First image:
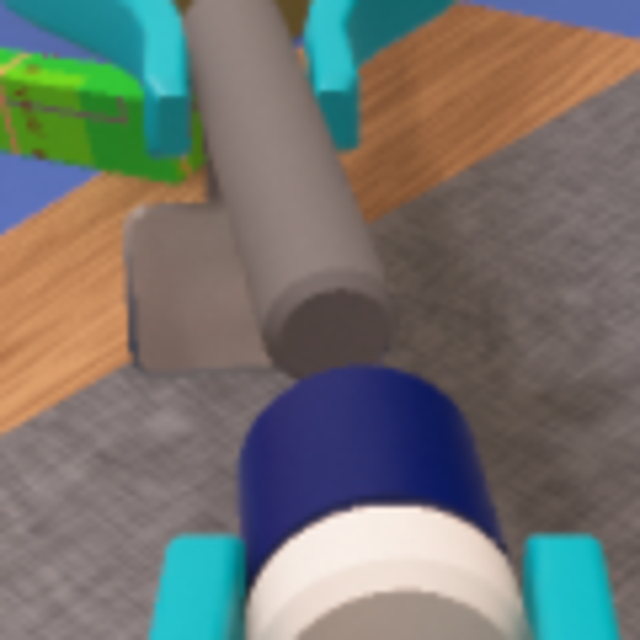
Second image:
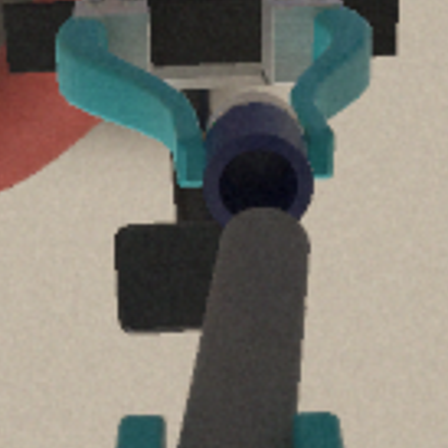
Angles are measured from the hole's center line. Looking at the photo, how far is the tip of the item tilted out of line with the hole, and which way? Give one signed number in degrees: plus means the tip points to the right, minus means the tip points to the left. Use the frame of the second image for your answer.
7°
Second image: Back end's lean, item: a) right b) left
b
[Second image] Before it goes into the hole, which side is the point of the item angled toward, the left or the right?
It's angled toward the right.
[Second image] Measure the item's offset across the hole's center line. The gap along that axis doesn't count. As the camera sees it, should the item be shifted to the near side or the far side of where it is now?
the far side
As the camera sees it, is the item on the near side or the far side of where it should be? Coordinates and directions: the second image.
the near side
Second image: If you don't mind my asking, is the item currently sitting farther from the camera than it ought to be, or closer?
closer
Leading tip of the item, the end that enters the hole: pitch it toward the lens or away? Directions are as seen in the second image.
Away
